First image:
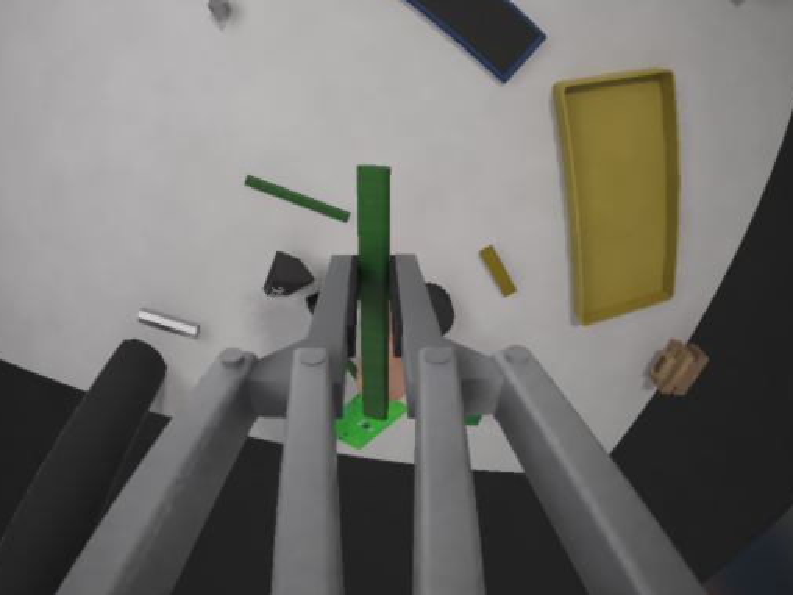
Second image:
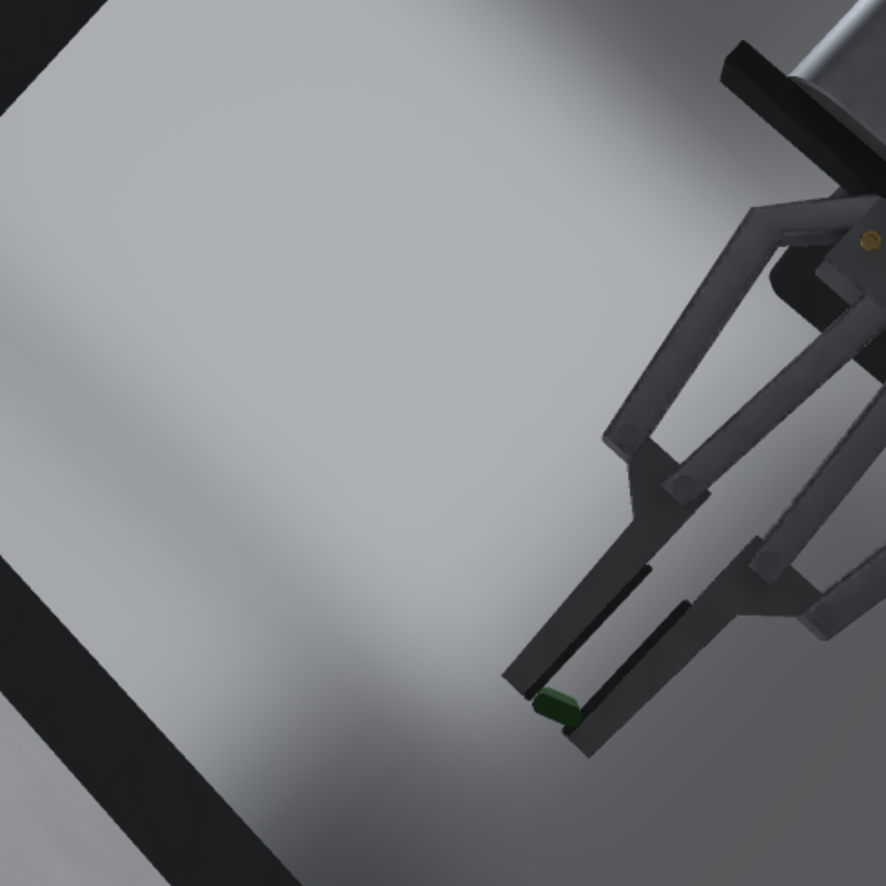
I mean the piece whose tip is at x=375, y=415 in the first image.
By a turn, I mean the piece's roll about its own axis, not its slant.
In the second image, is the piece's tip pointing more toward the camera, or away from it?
toward
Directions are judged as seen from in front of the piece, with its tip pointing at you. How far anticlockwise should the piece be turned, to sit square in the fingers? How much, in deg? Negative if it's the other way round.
-20
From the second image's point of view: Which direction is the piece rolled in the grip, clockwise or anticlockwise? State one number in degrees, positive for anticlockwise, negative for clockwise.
20
